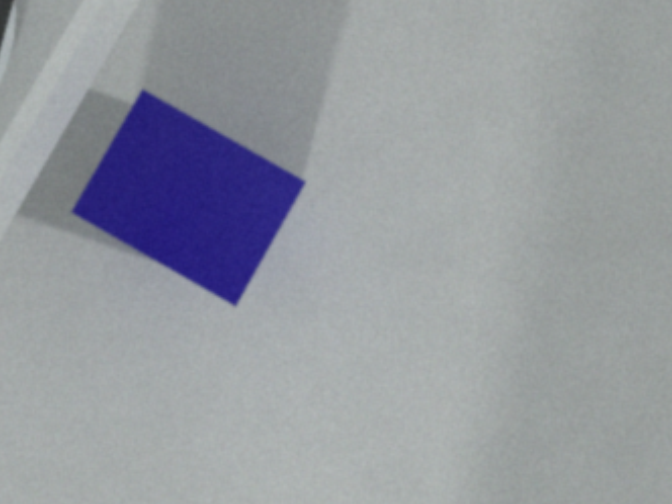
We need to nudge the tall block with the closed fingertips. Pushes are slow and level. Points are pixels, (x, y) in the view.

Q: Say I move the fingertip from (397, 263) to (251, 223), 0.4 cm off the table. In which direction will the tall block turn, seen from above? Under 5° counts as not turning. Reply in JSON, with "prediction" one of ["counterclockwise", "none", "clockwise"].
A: {"prediction": "none"}
